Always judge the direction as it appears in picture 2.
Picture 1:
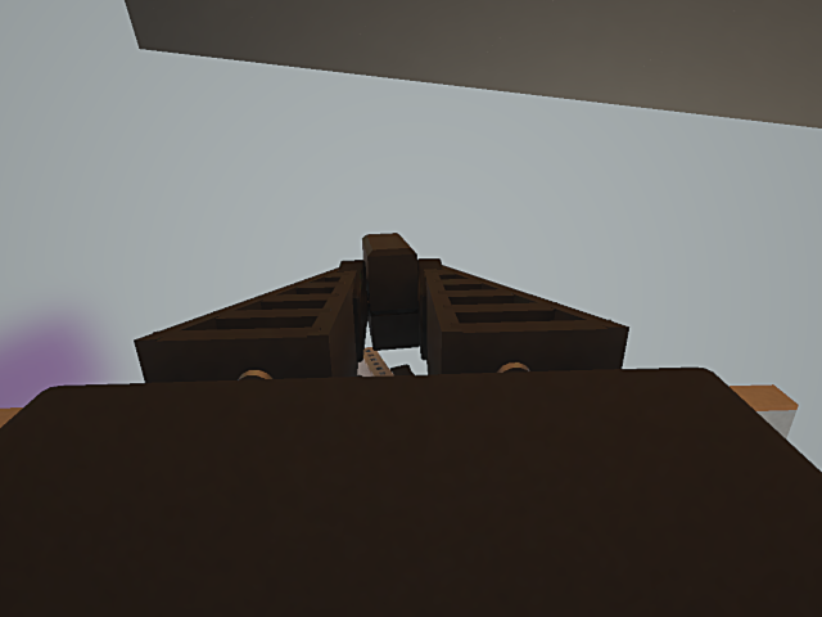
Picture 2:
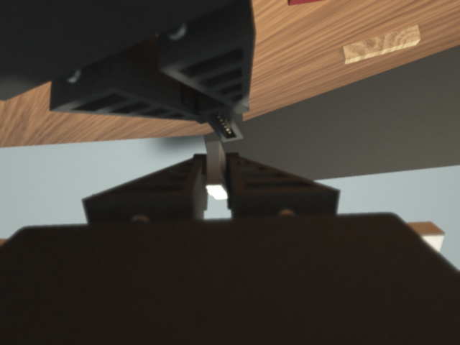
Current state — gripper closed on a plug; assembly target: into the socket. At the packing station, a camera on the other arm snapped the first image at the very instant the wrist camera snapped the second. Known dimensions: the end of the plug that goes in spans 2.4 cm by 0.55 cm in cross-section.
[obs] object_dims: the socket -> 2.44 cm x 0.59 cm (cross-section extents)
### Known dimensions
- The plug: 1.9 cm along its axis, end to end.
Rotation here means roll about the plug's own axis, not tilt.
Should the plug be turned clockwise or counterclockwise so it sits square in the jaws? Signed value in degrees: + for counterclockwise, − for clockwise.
-8
